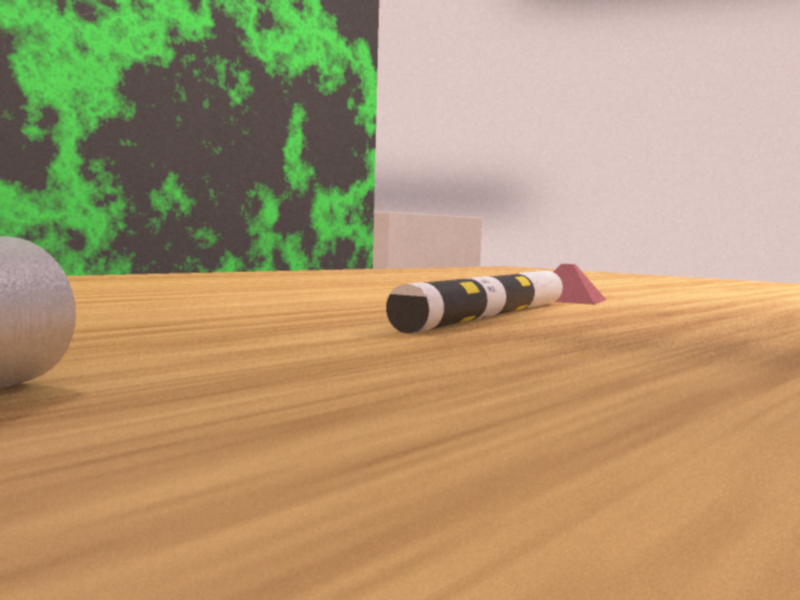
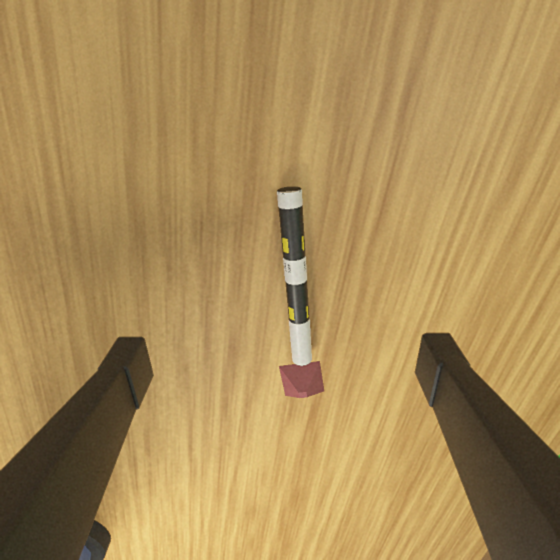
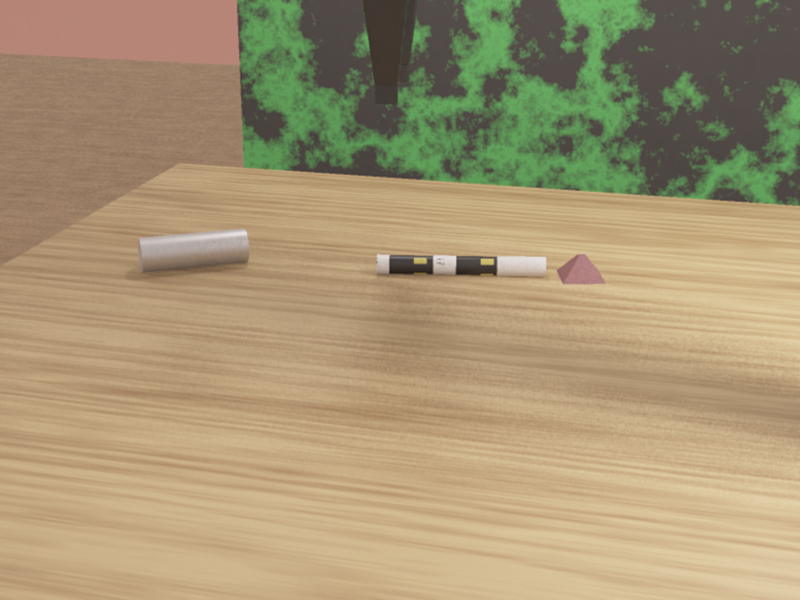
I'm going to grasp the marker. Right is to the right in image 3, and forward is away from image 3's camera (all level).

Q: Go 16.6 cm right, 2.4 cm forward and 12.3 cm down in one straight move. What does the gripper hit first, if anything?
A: Nothing
